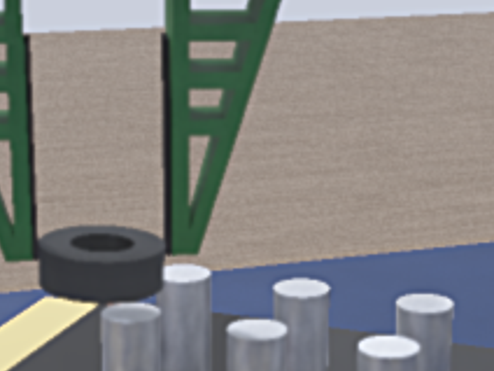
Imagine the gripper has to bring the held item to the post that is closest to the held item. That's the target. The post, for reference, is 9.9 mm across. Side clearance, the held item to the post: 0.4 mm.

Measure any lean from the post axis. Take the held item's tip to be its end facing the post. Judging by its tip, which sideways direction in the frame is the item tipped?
Left
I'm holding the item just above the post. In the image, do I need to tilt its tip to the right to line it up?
Yes
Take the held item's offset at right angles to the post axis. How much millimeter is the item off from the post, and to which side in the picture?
4.7 mm to the left
